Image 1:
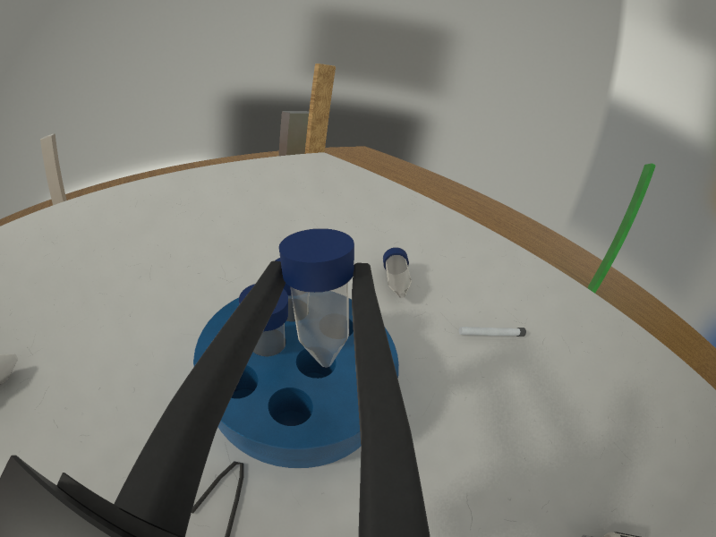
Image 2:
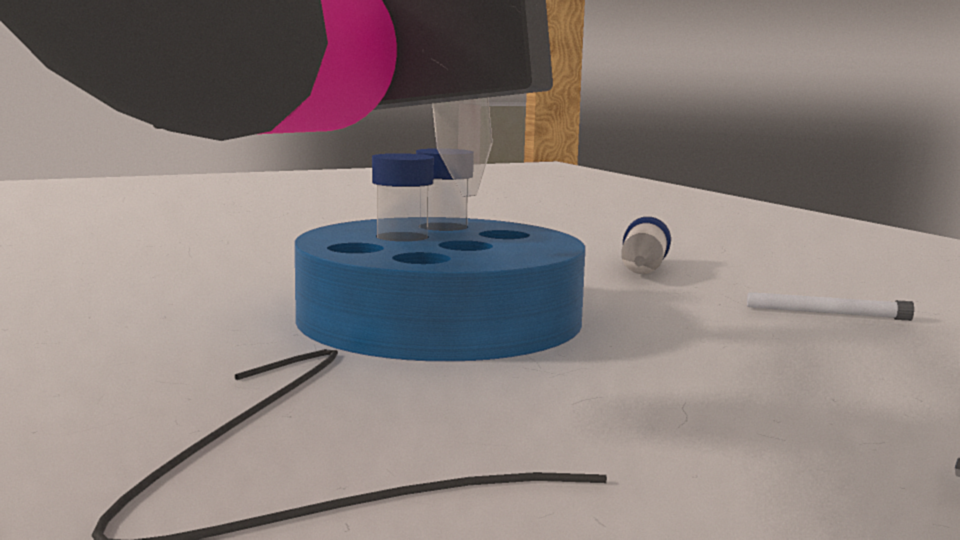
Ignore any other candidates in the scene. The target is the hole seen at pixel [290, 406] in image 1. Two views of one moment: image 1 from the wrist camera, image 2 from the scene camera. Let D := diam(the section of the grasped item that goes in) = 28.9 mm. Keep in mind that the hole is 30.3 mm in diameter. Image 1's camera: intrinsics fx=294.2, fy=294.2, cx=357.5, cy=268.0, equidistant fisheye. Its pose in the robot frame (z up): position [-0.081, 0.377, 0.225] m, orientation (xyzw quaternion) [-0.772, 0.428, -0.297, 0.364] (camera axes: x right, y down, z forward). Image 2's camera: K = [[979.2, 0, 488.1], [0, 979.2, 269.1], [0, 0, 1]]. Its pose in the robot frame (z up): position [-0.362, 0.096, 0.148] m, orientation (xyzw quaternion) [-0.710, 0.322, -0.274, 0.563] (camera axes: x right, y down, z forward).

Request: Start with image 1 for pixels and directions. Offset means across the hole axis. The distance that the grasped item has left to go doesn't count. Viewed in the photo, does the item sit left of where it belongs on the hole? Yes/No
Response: No
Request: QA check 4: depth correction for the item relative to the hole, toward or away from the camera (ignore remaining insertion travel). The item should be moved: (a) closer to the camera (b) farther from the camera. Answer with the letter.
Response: a
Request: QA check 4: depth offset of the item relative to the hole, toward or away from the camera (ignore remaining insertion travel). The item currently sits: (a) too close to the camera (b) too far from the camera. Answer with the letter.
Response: b
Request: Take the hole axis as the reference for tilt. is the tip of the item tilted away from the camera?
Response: no
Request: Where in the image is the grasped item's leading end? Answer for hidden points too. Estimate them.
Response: (326, 362)
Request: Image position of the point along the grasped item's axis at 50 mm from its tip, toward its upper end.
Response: (320, 299)
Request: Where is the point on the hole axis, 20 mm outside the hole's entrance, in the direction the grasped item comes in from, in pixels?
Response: (289, 391)
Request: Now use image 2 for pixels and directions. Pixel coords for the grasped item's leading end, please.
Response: (469, 195)
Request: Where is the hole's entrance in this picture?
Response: (421, 258)
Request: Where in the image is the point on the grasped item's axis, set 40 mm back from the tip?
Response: (462, 118)
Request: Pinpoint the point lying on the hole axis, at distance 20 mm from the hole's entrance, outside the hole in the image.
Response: (422, 219)
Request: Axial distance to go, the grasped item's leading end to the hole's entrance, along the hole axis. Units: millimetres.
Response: 30.9 mm
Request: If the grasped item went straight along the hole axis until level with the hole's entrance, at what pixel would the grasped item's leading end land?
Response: (468, 254)
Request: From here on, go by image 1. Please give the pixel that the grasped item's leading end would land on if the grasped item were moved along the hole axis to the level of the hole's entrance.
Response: (323, 388)
